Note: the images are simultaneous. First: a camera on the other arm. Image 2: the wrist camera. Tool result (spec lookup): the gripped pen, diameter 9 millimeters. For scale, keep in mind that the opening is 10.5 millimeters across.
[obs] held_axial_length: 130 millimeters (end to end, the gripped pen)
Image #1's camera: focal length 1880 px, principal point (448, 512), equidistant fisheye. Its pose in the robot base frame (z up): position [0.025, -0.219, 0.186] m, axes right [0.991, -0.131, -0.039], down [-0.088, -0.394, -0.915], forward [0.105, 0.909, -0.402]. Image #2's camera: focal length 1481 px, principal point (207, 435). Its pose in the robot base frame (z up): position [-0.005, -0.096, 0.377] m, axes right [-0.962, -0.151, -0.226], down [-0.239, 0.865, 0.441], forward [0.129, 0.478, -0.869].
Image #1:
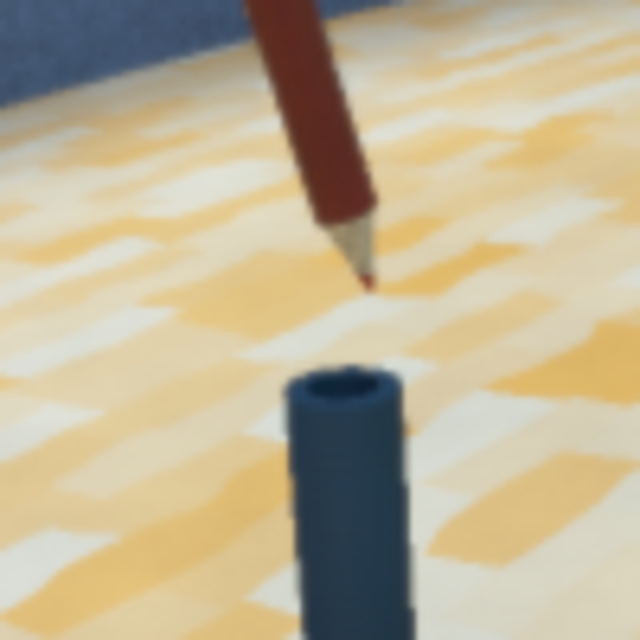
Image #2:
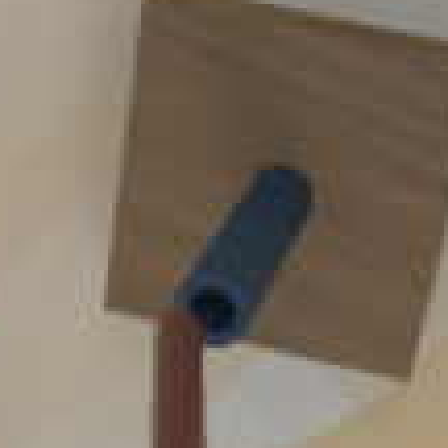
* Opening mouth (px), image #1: (342, 386)
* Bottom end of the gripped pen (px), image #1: (372, 291)
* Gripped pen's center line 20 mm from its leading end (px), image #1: (328, 155)
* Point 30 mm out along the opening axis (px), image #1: (330, 177)
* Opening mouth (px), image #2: (212, 311)
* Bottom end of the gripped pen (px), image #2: (178, 306)
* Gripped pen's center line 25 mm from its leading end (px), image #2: (178, 357)
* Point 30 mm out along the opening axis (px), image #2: (176, 369)
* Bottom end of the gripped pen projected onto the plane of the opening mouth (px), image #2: (196, 279)
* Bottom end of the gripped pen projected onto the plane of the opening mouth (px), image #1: (378, 398)
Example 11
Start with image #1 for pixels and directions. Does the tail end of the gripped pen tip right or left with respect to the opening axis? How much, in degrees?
14° left
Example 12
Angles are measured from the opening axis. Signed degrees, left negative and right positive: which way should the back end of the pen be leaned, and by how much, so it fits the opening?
+14°
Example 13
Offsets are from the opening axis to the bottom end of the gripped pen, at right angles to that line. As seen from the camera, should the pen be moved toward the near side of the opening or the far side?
far
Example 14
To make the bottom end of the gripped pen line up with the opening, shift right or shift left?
Left
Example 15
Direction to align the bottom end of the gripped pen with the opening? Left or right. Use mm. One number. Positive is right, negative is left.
-5
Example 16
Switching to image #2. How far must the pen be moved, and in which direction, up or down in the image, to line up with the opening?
7 mm down
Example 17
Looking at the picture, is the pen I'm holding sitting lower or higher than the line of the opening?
higher
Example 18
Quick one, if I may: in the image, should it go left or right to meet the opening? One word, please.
right
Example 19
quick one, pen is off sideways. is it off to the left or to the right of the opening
to the left
